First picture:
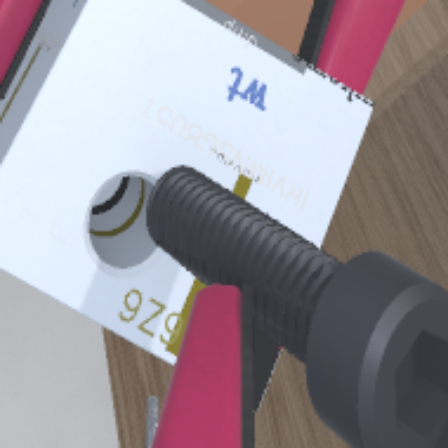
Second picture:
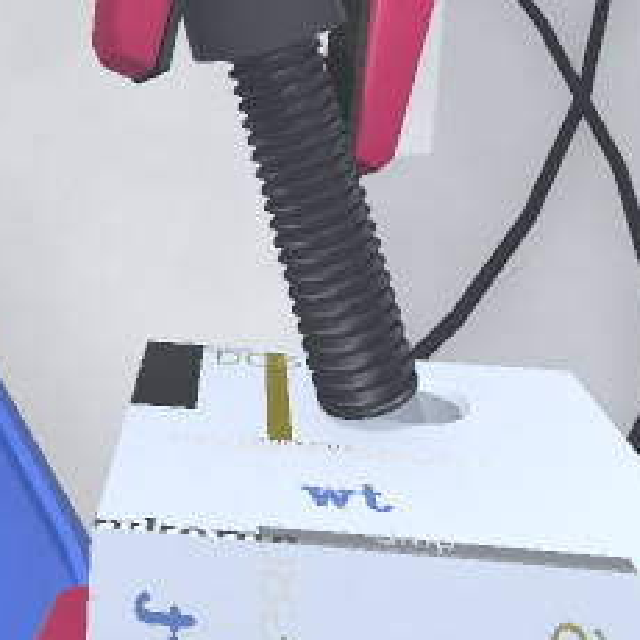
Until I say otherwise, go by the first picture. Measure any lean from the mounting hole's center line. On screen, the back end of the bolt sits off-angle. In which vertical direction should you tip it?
Up
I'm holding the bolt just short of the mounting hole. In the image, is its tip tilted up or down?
Up
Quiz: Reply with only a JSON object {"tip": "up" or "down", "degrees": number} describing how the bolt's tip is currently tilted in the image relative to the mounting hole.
{"tip": "up", "degrees": 5}
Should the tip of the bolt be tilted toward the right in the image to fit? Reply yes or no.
yes
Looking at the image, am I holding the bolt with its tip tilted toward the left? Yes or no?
Yes
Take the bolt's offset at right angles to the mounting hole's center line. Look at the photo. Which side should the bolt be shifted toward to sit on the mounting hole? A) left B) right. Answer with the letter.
A
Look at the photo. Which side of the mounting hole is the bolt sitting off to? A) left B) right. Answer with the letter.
B
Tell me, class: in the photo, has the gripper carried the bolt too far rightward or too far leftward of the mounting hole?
It has carried it too far rightward.
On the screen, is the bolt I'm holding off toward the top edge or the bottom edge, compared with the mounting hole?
top
